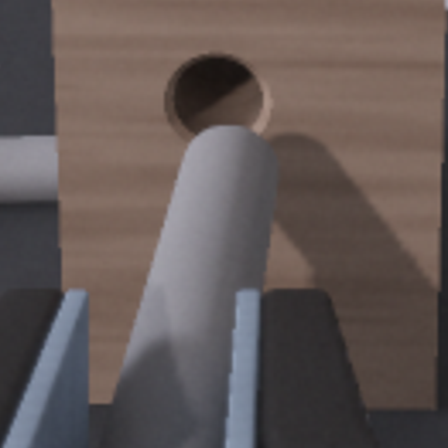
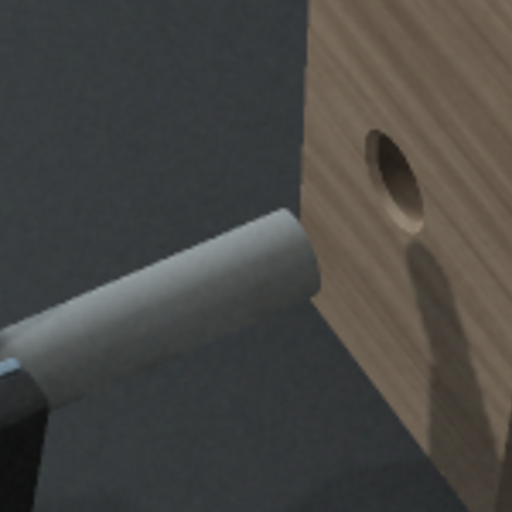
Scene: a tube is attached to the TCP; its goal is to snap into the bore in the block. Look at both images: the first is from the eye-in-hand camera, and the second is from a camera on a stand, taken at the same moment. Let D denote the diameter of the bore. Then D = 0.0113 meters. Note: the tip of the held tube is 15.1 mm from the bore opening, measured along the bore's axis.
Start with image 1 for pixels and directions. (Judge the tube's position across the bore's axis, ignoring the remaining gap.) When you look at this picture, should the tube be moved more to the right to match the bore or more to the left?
left
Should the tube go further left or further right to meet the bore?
left
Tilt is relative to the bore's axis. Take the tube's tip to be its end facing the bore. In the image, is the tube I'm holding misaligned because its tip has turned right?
Yes
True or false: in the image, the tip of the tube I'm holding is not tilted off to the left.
True
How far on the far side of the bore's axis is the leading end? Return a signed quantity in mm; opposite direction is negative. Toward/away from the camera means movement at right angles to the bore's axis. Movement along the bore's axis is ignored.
0.5
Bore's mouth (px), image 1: (217, 103)
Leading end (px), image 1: (230, 169)
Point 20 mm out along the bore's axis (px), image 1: (204, 184)
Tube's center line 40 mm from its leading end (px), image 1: (178, 413)
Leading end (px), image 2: (298, 252)
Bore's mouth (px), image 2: (394, 181)
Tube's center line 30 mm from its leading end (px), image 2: (74, 350)
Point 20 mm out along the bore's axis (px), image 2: (252, 249)
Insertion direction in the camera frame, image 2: [0.86, -0.46, 0.24]
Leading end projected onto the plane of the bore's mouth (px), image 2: (405, 201)
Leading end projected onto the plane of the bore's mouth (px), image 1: (238, 109)
